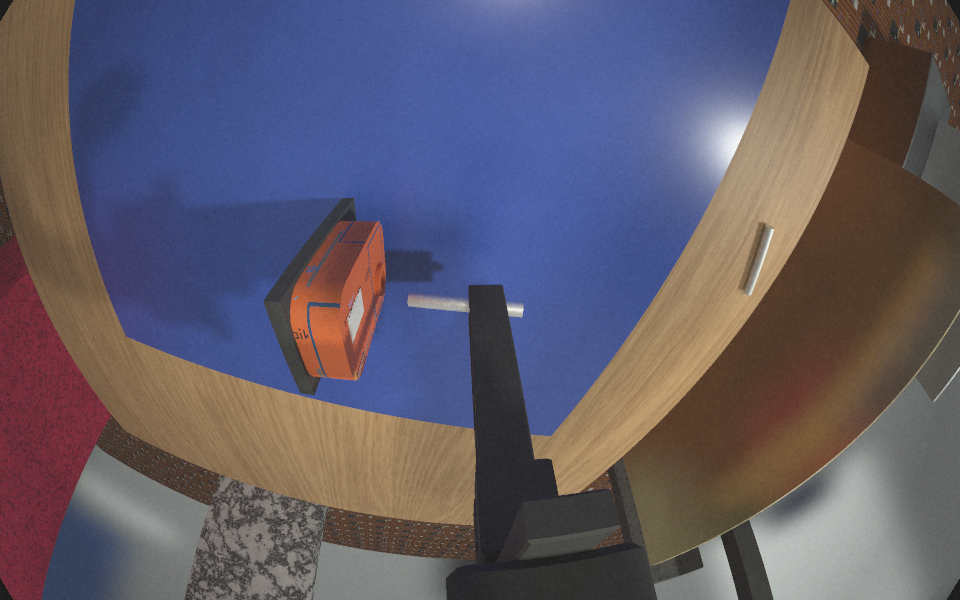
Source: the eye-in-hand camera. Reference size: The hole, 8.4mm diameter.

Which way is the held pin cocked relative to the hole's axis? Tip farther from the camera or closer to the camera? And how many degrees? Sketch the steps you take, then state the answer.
If it were straight, the held pin would be seen about 82° from end-on
It's seen about 75° from end-on
Its back end leans 82 - 75 = 7° closer to the camera, so its tip points farther from the camera
Final answer: 7° farther

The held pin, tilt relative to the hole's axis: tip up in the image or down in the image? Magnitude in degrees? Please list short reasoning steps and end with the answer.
Tip at (409, 299)
50 mm back along its center line: (514, 309)
If it were straight, that would be at (513, 304)
The difference has a component of 4.7 px down in the image
At about 2.1 px/mm, that's 4.7 / 2.1 = 2.2 mm
Its back end leans asin(2.2 / 50) = 3° that way, so its tip points up in the image
Final answer: 3° up

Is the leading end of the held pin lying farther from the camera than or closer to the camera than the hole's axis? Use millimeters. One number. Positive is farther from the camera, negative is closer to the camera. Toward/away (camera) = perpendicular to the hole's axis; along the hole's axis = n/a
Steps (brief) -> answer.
Tip at (409, 299), hole at (382, 279)
Gap along the axis ≈ 11.8 mm
Pushed straight in, it lands at (385, 298)
Its miss has a component of 3.9 px farther from the camera
Scale that way ≈ 0.43 px/mm
Offset = 3.9 / 0.43 = 9.1 mm
Final answer: 9.1
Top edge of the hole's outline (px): (383, 270)
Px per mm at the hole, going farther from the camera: 0.5
